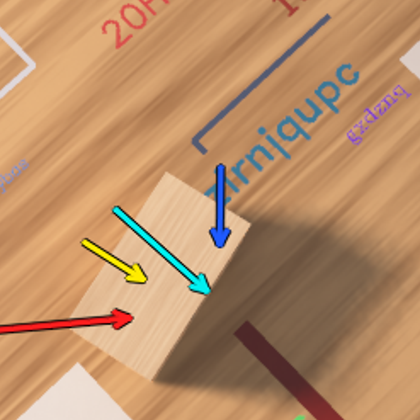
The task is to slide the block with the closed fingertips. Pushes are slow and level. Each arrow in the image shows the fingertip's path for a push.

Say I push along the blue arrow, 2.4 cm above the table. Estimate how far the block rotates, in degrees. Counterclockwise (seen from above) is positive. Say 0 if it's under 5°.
-21
